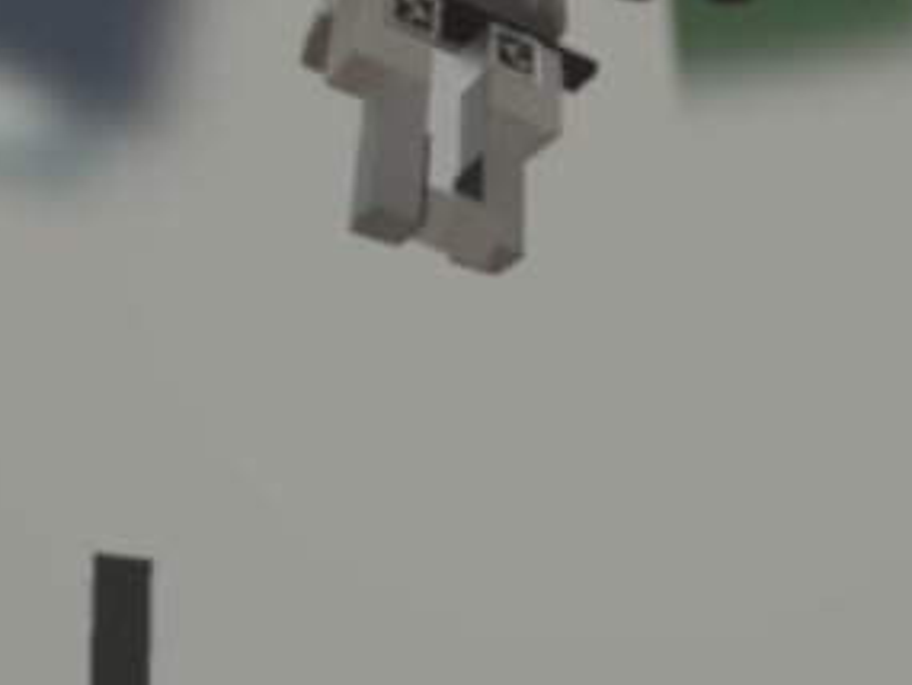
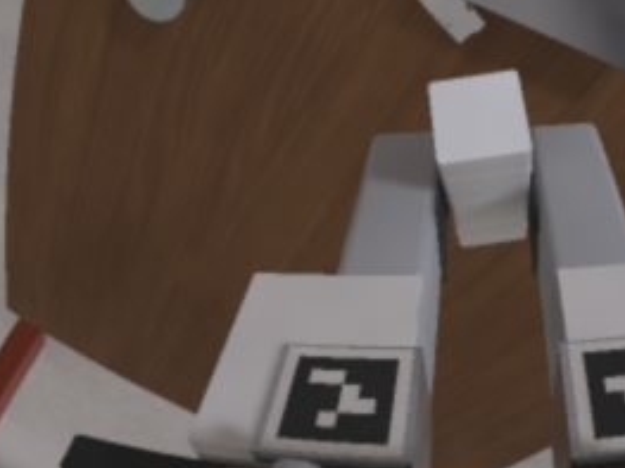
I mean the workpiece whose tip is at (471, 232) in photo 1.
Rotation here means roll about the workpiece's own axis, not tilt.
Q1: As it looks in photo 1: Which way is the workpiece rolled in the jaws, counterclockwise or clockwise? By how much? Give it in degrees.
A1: clockwise, 5 degrees

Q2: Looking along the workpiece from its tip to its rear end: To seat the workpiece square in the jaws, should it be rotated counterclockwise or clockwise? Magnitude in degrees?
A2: counterclockwise, 5 degrees

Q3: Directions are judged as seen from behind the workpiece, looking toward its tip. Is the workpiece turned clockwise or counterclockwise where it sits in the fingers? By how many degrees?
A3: counterclockwise, 5 degrees
